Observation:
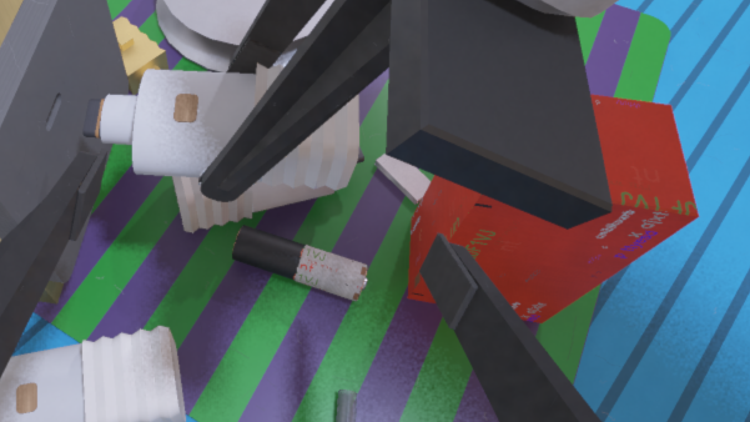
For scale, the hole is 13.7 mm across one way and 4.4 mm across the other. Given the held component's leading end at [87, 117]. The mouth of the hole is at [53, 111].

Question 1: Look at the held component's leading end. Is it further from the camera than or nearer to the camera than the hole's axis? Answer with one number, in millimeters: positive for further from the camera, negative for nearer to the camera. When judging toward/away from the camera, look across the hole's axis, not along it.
-1.5
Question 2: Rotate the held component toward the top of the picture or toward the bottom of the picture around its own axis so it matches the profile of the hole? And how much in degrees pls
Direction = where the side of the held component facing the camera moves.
up, 10.0 degrees
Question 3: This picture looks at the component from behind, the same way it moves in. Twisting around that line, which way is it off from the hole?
Counterclockwise.
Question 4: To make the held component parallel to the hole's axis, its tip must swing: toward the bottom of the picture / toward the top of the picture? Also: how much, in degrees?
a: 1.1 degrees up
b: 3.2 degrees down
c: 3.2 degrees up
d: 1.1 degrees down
c
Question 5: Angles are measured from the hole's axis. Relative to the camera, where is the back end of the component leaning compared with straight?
Away from the camera
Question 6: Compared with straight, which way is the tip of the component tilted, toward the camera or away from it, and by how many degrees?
Toward the camera, 2.0°
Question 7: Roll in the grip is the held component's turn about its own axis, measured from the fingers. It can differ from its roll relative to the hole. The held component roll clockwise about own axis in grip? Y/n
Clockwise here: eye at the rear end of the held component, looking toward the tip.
no
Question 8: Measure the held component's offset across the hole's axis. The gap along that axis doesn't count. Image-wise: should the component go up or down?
Up
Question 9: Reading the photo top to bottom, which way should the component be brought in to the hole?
Toward the top
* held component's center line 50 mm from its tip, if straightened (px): [252, 135]
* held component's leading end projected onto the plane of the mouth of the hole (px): [51, 113]
